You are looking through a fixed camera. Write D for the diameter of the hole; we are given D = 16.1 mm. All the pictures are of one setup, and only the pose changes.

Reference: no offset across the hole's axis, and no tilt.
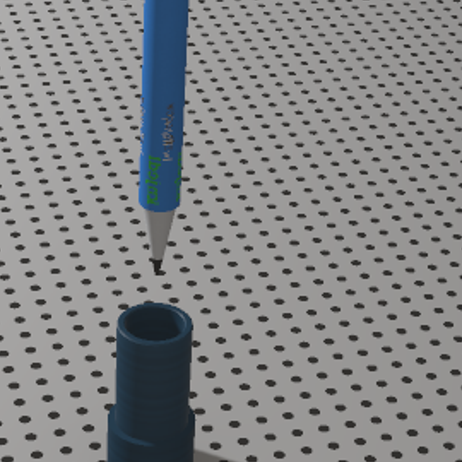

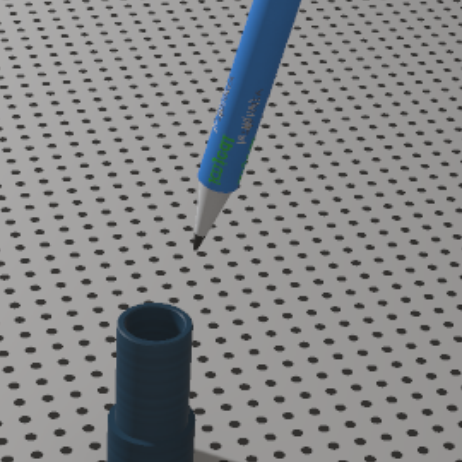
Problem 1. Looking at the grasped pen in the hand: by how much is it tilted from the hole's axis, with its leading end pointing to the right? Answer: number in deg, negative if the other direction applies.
-12
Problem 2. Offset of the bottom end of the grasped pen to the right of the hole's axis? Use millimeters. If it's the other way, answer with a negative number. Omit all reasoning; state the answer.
+9.6
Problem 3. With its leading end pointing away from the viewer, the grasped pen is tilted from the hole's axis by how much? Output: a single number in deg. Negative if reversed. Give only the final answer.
+4
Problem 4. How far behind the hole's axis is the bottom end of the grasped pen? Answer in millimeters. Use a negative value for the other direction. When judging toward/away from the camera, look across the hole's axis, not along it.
-7.7
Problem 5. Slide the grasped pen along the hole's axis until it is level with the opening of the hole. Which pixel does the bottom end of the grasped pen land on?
(190, 340)
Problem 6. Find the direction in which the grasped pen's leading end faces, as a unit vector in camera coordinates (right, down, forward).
[-0.31, 0.77, 0.56]

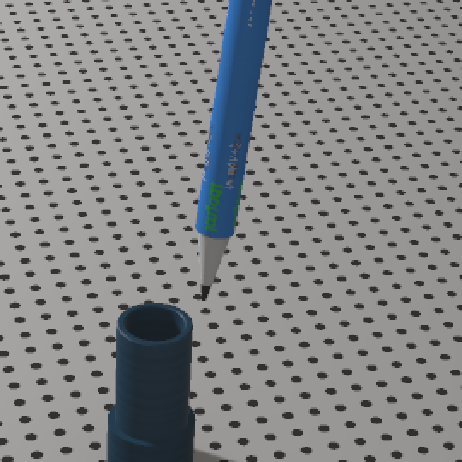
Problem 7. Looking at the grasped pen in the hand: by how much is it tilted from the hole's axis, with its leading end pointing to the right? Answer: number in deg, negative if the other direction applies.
-5
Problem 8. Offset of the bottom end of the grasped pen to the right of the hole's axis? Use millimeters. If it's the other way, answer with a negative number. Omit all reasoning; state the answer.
+12.8
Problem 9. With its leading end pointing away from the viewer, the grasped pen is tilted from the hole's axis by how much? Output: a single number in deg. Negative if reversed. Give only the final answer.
-3
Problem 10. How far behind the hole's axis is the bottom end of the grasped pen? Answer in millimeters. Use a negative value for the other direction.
+5.7
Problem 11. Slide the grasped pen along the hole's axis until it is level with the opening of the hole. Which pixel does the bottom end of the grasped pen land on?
(203, 312)
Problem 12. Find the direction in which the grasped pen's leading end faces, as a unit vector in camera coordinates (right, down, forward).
[-0.18, 0.86, 0.48]

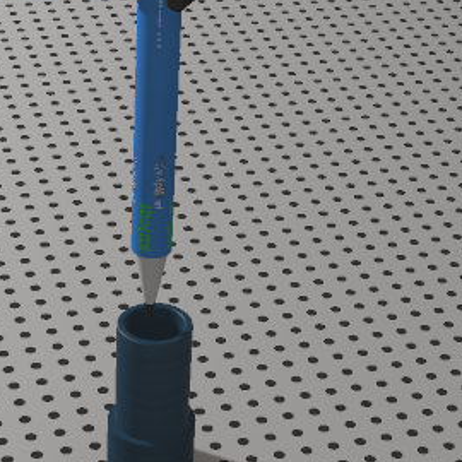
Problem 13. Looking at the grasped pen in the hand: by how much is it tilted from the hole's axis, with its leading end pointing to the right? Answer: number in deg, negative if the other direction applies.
0
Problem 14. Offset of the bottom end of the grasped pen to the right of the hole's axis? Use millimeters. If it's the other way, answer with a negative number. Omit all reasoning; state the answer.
-1.6
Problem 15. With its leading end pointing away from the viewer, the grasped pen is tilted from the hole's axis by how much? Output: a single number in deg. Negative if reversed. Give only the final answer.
0
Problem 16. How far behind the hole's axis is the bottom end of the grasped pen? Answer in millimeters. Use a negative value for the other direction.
-0.3
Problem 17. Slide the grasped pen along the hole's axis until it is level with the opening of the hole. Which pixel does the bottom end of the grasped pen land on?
(148, 323)
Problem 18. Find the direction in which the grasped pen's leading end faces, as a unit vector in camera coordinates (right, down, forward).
[-0.09, 0.84, 0.54]

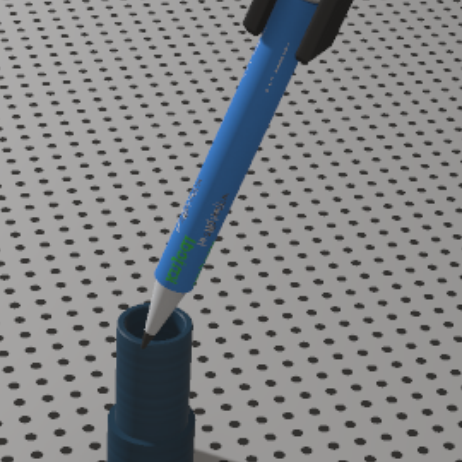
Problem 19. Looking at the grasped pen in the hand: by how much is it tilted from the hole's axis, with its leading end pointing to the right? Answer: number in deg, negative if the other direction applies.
-19
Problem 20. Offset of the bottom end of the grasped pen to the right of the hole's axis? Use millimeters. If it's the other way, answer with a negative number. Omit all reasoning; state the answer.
-3.0
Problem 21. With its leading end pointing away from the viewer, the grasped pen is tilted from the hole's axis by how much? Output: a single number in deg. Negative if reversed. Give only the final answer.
-1
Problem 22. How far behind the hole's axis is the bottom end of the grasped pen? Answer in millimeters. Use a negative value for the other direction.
-14.1
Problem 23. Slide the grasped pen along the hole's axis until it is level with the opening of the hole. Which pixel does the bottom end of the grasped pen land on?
(142, 353)
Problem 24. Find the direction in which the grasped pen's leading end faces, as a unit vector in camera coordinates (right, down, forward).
[-0.41, 0.79, 0.45]

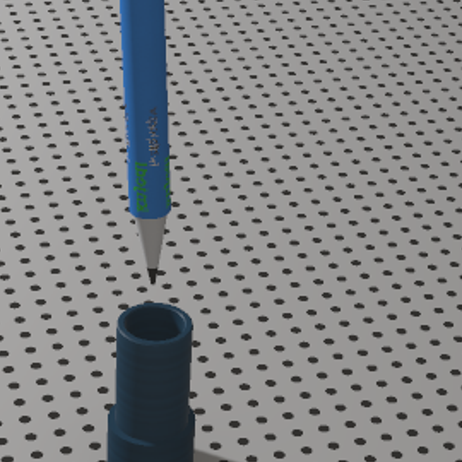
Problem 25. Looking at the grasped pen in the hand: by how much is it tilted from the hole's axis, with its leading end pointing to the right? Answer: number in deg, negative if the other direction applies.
+4
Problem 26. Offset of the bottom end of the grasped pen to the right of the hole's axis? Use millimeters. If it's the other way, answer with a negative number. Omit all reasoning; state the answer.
-0.9
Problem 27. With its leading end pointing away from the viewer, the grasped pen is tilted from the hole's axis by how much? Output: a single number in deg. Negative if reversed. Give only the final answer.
-2
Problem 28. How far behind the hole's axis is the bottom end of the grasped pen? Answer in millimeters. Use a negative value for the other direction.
-3.8
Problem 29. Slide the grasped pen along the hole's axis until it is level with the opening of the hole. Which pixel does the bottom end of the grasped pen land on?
(151, 331)
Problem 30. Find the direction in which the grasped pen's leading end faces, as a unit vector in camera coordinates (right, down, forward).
[-0.03, 0.86, 0.51]

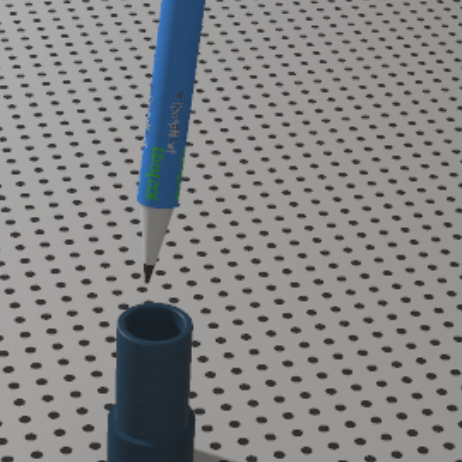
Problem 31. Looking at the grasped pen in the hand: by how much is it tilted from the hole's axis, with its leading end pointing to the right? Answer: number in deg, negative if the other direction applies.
-5
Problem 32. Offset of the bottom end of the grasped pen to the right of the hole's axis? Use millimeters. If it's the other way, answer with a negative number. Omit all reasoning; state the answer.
-2.5
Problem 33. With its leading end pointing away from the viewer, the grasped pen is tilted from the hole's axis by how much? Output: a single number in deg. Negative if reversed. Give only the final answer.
-13
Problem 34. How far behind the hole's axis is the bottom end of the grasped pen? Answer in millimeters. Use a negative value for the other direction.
-5.0
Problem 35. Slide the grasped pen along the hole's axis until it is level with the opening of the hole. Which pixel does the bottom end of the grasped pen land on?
(145, 333)
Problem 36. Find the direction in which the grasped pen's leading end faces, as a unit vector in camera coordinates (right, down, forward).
[-0.16, 0.93, 0.33]

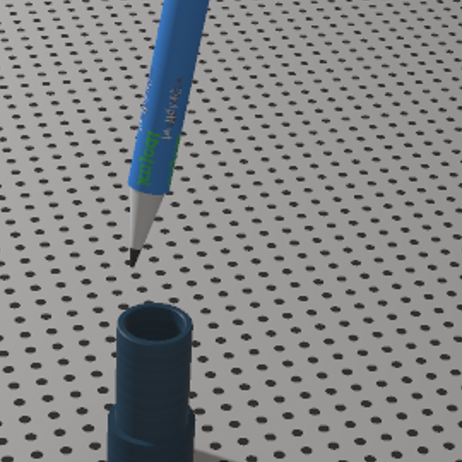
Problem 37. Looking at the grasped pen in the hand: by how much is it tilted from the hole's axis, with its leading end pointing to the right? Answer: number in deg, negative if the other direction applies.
-9
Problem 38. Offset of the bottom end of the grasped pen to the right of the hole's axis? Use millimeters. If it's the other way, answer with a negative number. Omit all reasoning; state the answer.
-6.4
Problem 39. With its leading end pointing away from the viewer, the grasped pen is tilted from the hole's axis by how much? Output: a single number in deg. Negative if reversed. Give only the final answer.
-9
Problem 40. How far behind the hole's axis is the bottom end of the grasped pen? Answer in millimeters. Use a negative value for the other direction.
-11.0
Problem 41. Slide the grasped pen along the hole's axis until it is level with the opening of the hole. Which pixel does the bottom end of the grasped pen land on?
(129, 346)
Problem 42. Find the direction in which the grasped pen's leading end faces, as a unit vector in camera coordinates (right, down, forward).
[-0.23, 0.90, 0.37]
